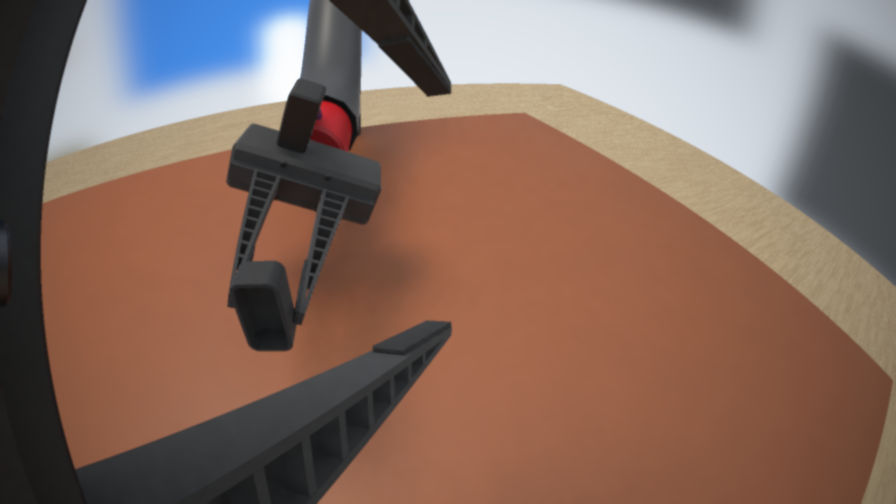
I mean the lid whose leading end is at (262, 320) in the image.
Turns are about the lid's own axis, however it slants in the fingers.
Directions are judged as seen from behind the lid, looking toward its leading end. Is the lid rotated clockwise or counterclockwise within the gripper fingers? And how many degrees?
Clockwise, 21 degrees
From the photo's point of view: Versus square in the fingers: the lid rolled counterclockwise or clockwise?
Counterclockwise
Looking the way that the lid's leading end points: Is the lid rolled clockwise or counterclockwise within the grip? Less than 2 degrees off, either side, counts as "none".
Clockwise
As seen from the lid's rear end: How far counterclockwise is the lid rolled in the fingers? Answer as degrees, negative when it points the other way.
-21
